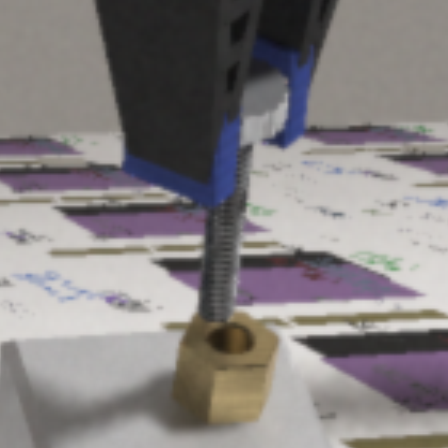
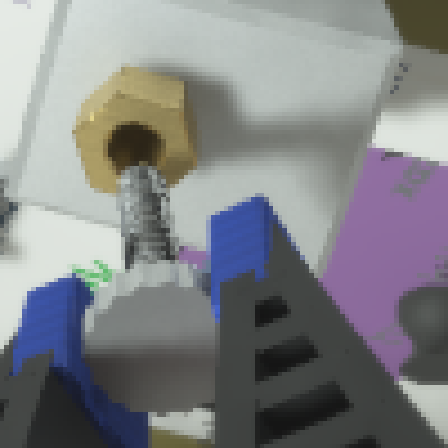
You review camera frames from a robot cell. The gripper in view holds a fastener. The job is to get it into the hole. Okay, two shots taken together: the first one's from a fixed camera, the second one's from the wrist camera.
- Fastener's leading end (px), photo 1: (215, 312)
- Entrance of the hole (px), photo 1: (230, 338)
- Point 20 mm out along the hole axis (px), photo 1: (247, 232)
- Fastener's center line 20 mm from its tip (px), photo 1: (225, 215)
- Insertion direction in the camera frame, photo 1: [-0.15, 0.78, 0.61]
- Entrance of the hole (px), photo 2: (134, 150)
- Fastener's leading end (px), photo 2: (142, 185)
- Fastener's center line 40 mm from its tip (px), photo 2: (161, 326)
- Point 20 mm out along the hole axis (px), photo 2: (122, 220)
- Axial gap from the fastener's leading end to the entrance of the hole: 2.8 mm
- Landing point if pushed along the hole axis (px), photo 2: (143, 175)
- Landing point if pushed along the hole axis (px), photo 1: (213, 326)
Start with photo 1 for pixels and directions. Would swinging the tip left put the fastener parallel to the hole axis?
Yes
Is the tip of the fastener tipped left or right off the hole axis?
Right
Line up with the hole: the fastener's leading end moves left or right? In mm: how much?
Right, 2.9 mm
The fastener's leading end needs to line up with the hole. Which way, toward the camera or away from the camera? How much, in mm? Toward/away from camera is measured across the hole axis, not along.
Toward, 2.2 mm
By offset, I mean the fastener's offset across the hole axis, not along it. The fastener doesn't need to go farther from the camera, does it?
No, it doesn't.
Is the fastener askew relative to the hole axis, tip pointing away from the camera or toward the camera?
Away
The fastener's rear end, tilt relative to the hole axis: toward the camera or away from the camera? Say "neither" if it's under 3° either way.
Toward
